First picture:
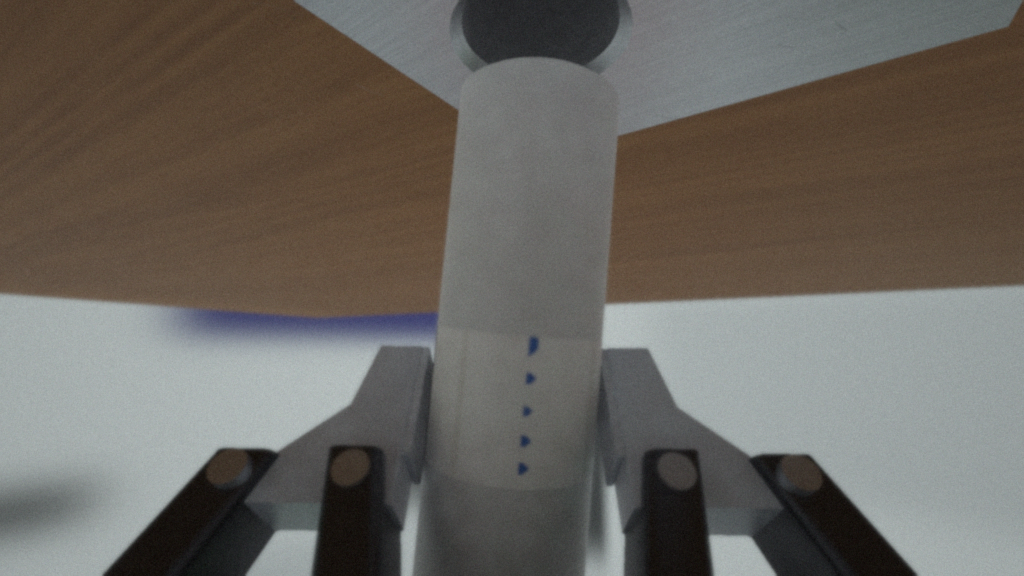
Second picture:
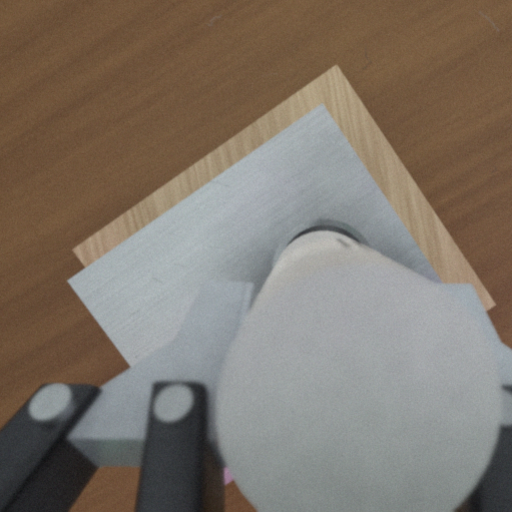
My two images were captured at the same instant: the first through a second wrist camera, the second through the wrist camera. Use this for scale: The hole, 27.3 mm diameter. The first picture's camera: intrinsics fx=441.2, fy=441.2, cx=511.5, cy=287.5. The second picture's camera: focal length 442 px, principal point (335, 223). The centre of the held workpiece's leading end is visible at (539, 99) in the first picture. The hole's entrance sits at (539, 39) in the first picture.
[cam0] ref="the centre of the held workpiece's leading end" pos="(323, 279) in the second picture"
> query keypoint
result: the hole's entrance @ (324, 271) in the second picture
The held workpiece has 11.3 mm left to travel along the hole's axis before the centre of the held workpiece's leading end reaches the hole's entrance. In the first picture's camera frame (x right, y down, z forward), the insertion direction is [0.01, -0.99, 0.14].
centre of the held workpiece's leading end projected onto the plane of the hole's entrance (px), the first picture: (539, 38)
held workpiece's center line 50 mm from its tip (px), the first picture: (513, 396)
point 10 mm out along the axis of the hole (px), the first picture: (539, 92)
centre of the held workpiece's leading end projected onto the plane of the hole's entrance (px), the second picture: (324, 271)
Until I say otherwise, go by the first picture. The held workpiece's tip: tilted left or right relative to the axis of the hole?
right
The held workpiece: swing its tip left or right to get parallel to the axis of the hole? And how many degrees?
left, 4.8°
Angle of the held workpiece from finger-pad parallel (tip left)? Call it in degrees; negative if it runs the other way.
-4.6
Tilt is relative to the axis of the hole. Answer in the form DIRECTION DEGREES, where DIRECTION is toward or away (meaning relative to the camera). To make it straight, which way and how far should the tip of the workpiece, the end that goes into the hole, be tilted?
away 3.4
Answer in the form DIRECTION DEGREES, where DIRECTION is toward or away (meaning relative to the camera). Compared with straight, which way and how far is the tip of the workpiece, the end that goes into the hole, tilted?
toward 3.4
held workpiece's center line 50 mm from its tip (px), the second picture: (337, 326)
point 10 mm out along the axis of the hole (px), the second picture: (323, 278)
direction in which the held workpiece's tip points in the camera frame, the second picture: [-0.07, -0.02, 1.00]
